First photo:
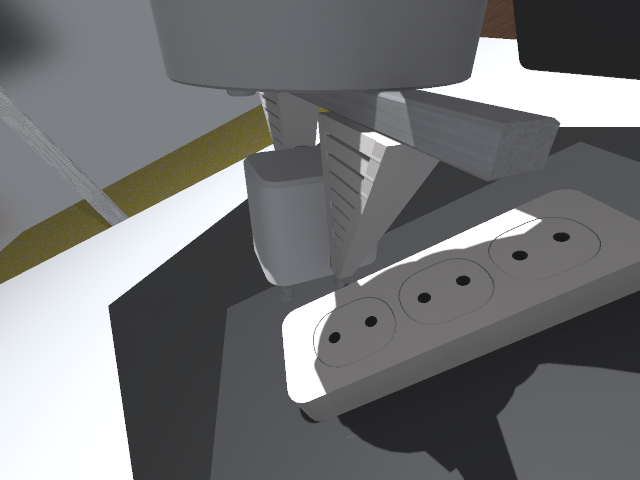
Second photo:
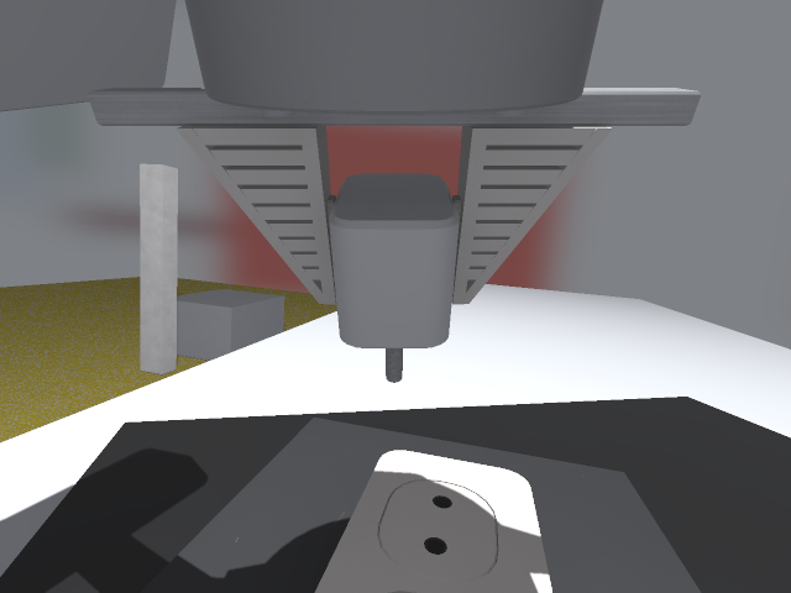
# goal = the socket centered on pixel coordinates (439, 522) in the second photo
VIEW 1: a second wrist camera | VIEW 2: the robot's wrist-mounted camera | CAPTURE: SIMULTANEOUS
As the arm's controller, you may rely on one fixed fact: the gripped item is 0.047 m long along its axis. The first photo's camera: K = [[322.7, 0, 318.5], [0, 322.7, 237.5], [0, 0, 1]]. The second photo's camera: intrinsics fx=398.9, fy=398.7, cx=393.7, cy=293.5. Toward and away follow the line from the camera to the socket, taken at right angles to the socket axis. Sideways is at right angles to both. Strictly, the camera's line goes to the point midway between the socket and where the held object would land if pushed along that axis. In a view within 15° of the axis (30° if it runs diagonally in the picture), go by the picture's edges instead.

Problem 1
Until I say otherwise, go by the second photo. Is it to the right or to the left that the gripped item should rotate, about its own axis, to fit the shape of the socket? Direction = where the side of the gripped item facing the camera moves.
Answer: left
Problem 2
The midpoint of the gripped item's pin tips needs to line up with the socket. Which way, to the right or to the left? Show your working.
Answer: Tip at (394, 354), socket at (439, 522)
Gap along the axis ≈ 47.5 mm
Pushed straight in, it lands at (381, 507)
Its miss has a component of 58.5 px to the left
Scale that way ≈ 3.4 px/mm
Offset = 58.5 / 3.4 = 17.2 mm
Final answer: right
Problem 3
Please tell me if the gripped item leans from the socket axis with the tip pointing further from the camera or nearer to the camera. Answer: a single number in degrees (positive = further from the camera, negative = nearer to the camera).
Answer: +25
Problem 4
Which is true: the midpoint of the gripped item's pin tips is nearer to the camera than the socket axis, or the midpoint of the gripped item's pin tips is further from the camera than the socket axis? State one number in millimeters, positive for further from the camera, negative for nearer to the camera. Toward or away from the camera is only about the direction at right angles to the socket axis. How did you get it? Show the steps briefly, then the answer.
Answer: The second photo: tip at (394, 354), socket at (439, 522)
The first photo: tip at (314, 291), socket at (352, 329)
Let g be the gap along the axis, d the offset away from the second photo's camera, and s the offset to the right in the second photo
s ≈ -17.2 mm
In the second photo it looks 39.2 mm out along the axis: 0.81 g + 0.59 d + 0.05 s = 39.2
In the first photo it looks -4.3 mm across the axis (right is positive): -1.0 d + 0.09 s = -4.3
Solving: g = 47.5 mm, d = 2.8 mm
Final answer: +2.8
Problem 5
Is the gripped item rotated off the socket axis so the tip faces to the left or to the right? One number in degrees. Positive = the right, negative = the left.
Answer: +2
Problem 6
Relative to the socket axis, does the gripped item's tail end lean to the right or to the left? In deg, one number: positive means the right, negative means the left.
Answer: -2
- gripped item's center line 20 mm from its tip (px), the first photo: (313, 243)
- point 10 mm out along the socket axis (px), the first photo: (344, 317)
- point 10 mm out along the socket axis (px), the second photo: (442, 490)
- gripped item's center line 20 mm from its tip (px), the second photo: (394, 295)
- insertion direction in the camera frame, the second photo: [-0.08, 0.99, 0.13]
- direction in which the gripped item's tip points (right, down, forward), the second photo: [0.00, 0.85, 0.53]
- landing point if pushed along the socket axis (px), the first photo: (360, 361)
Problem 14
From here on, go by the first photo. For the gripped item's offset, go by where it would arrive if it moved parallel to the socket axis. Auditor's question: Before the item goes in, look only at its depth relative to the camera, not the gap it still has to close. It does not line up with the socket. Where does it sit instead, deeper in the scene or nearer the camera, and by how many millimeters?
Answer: Nearer the camera, 16.8 mm
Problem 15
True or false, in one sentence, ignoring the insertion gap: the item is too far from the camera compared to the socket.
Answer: False, it is not too far from the camera.
